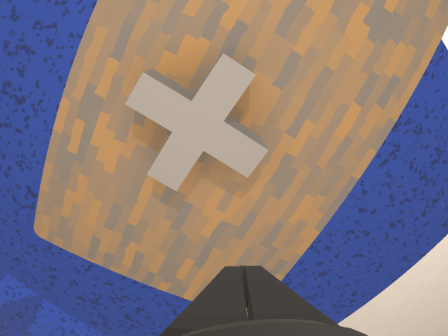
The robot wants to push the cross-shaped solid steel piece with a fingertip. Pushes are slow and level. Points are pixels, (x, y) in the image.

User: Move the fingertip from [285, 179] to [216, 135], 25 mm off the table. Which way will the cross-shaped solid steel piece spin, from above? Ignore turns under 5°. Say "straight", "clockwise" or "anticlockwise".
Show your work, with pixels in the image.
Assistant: In the image, it goes mostly left.
The center of mass is at [198, 121].
The push's line passes through the center of mass.
Pushing left, through the center of mass, slides it with almost no turn.
Answer: straight
